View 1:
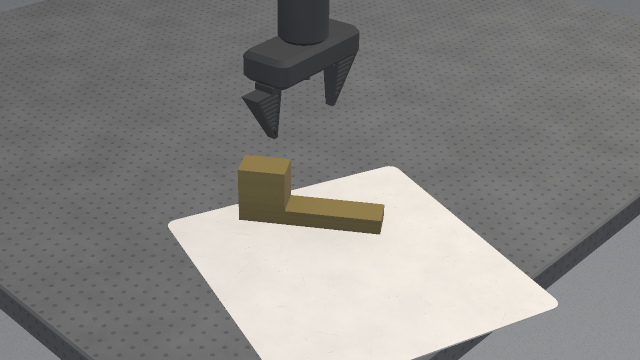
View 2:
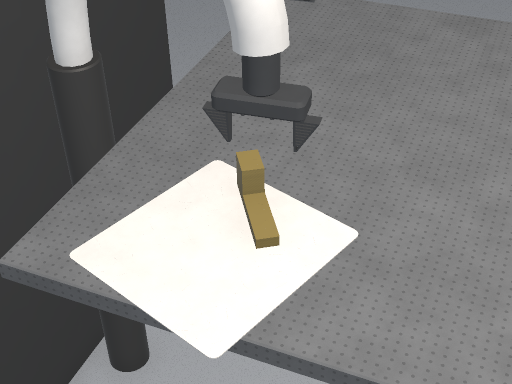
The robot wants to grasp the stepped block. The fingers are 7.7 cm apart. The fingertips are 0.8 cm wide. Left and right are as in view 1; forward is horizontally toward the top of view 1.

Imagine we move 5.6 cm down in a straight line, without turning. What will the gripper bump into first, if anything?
Nothing
